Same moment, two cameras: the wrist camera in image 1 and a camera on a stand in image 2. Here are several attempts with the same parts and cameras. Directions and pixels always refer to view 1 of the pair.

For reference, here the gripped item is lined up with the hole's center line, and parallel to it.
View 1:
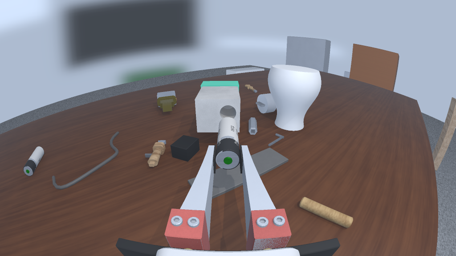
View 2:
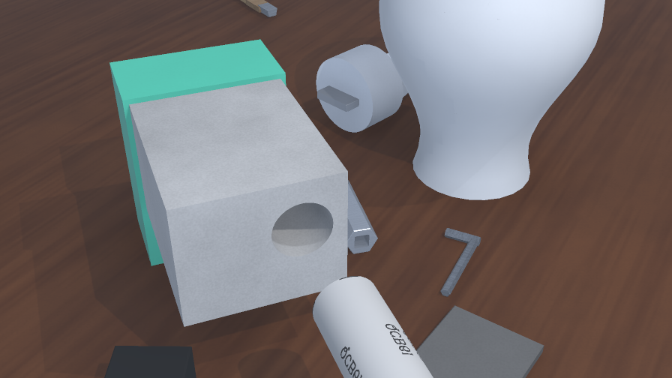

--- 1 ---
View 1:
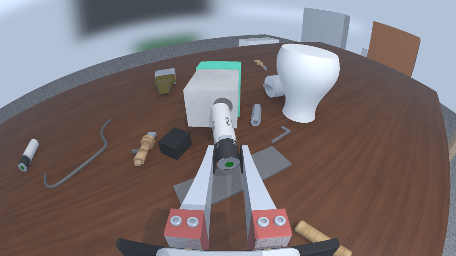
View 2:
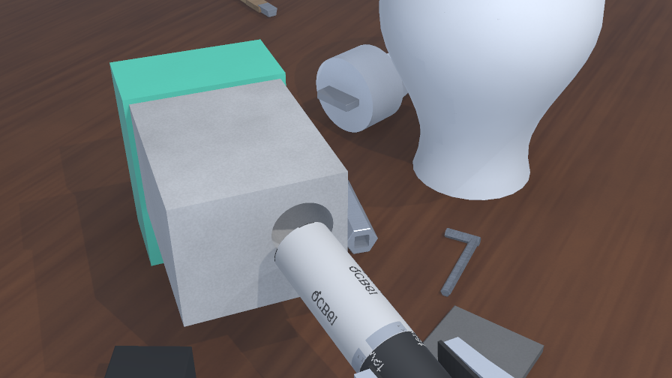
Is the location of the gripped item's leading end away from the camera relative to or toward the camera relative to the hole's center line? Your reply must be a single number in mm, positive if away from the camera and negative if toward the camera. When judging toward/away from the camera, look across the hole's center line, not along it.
1.5
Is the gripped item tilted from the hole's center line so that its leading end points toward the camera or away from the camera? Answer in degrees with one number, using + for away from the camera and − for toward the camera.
-8.9
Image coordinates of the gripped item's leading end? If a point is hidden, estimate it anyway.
(219, 109)
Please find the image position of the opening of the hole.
(222, 106)

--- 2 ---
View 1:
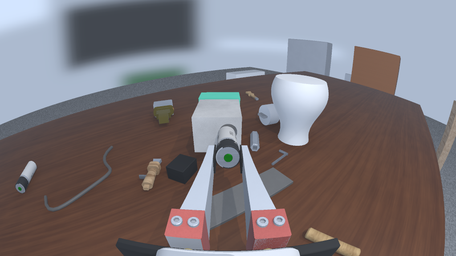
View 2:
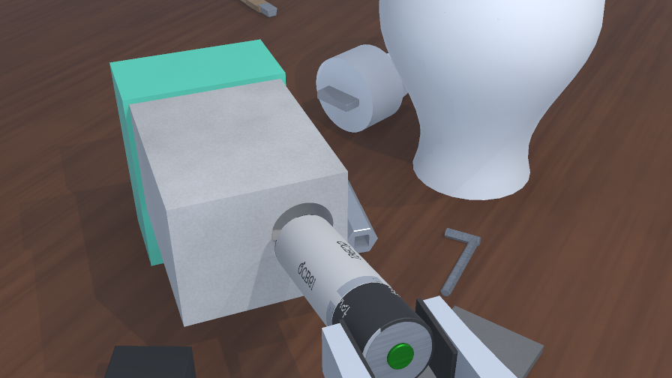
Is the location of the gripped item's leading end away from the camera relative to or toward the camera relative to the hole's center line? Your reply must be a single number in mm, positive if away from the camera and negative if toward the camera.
-0.7
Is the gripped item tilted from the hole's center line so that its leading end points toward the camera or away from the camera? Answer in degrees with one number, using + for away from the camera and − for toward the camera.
11.6
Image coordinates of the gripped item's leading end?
(226, 134)
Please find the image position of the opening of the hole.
(228, 132)

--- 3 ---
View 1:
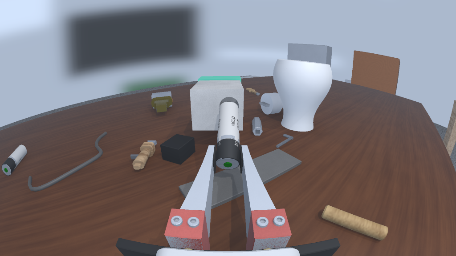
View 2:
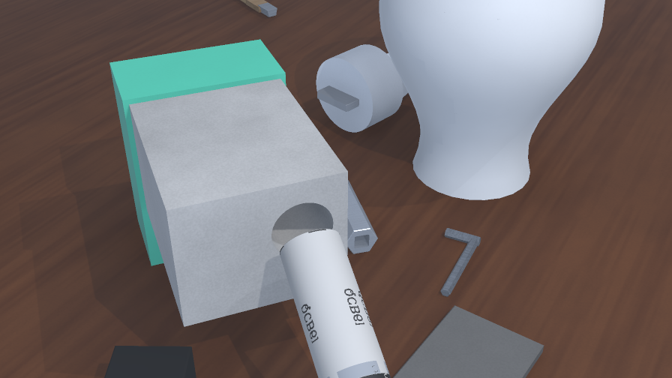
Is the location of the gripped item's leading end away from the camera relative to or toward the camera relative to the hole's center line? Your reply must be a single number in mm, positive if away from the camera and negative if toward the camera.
0.1
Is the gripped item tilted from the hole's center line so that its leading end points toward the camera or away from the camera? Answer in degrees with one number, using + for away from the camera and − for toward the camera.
-26.4
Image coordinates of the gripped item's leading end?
(228, 108)
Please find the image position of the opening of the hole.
(229, 106)
